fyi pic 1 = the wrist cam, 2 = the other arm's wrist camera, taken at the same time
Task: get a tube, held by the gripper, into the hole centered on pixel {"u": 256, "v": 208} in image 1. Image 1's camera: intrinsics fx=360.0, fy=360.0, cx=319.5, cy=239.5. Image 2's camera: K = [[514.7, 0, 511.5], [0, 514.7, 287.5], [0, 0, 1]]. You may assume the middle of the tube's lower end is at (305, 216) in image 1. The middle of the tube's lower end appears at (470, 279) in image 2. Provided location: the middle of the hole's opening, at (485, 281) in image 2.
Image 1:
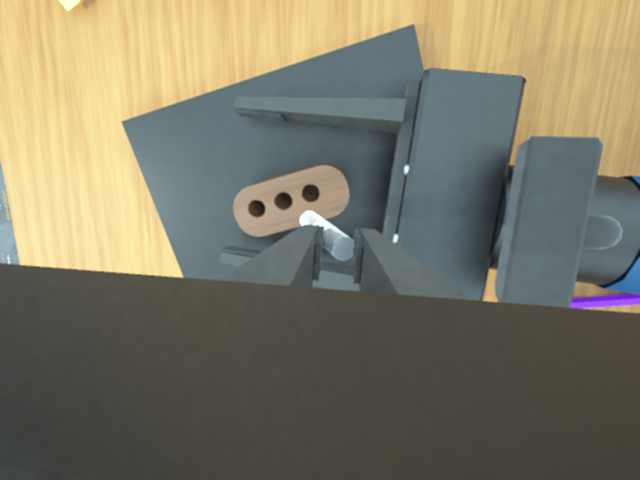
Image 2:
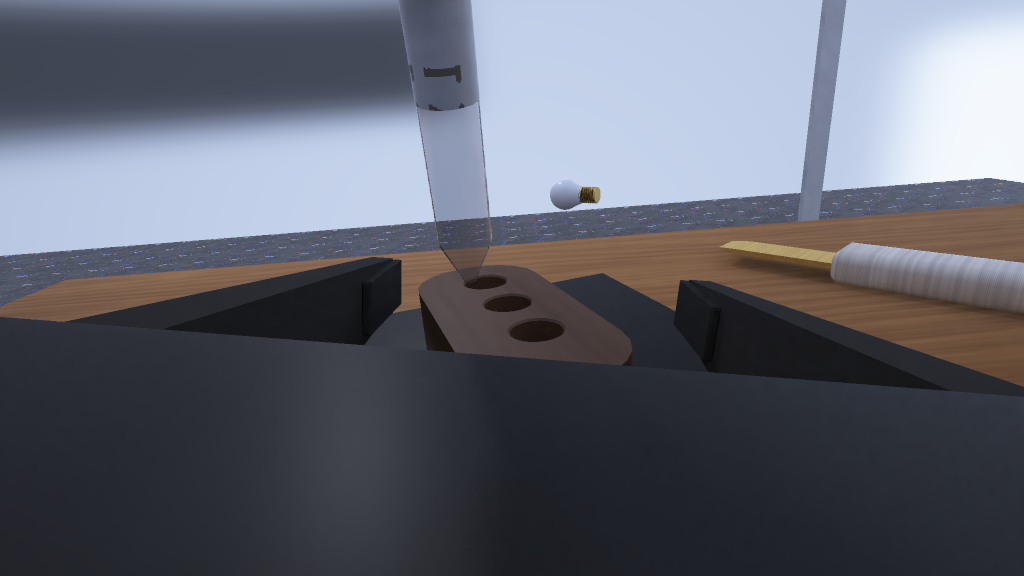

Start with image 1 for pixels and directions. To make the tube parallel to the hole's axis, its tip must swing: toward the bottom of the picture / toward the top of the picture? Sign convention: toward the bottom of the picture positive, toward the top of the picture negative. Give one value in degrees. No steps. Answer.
0
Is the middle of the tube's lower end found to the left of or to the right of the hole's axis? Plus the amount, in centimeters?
Right, 2.75 cm
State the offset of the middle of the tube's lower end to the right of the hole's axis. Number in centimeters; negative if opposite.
2.75
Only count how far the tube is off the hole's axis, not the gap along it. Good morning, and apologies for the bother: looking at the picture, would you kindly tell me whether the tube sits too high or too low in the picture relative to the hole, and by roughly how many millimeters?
Too low, by 2.3 mm
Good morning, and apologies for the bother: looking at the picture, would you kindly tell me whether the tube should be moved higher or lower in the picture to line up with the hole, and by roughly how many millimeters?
Higher, by 2.3 mm
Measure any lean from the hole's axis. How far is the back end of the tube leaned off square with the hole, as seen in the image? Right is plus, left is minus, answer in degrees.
18°
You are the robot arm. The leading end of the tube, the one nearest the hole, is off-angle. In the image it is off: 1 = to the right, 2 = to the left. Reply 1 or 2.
2
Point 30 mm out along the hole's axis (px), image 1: (242, 219)
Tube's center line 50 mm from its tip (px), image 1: (334, 240)
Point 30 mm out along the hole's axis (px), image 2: (473, 148)
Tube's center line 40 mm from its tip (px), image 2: (438, 28)
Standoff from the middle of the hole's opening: 0.99 cm
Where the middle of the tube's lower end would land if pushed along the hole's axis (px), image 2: (475, 330)
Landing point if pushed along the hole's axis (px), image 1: (307, 213)
